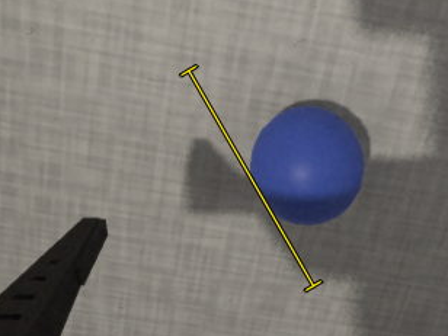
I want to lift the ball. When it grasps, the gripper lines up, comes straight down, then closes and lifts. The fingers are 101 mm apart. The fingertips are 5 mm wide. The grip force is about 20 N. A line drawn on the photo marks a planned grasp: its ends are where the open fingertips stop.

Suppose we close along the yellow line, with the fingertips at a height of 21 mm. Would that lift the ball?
No.
